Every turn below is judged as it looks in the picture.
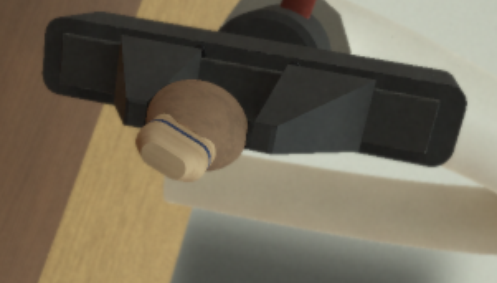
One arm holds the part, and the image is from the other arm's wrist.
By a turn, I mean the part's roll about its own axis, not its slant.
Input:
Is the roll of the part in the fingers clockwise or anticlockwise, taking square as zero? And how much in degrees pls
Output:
clockwise, 21°
